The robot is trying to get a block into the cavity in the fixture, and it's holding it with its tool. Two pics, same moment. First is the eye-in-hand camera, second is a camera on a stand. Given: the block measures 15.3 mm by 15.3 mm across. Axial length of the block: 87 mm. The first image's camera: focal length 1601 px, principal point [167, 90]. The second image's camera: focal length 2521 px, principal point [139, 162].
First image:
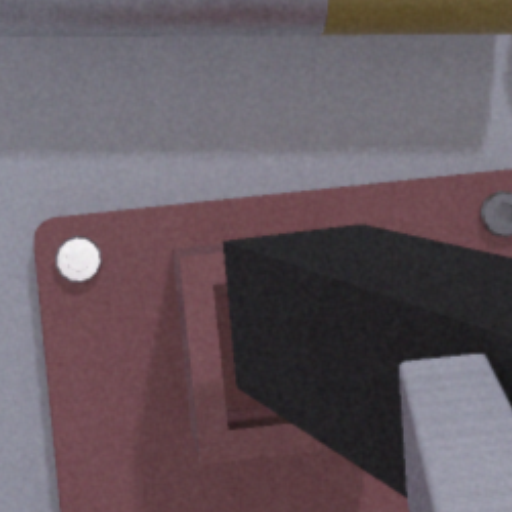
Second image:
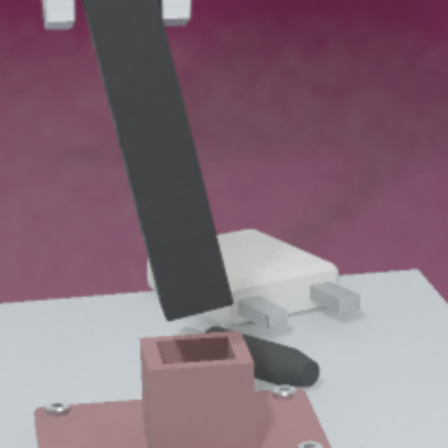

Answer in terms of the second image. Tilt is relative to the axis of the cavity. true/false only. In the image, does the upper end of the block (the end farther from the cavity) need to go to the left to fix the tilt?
false

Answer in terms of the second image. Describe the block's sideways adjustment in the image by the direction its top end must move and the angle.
Right, 12°

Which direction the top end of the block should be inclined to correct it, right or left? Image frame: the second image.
It should be inclined to the right.

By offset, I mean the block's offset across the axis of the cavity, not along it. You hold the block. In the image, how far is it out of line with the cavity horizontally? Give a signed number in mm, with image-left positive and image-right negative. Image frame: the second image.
-1 mm

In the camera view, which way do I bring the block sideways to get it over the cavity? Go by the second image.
To the left

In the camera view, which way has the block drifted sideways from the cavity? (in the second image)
To the right

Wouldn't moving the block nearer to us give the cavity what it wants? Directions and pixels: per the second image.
No

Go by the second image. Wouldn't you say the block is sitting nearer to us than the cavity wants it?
Yes

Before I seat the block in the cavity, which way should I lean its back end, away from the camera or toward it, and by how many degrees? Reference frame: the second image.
Toward the camera, by 3 degrees.

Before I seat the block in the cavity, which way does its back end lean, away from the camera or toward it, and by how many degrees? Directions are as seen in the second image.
Away from the camera, by 3 degrees.
